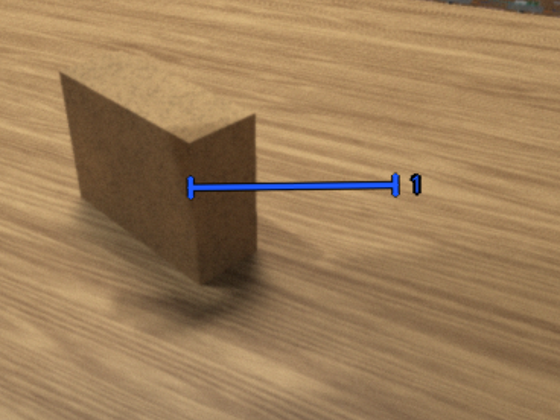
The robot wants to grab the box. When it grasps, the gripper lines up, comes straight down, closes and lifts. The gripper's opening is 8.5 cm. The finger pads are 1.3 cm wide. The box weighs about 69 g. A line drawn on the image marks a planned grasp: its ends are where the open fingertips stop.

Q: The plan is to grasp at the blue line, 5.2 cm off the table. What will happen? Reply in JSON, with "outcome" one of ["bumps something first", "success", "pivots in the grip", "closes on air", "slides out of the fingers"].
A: {"outcome": "bumps something first"}
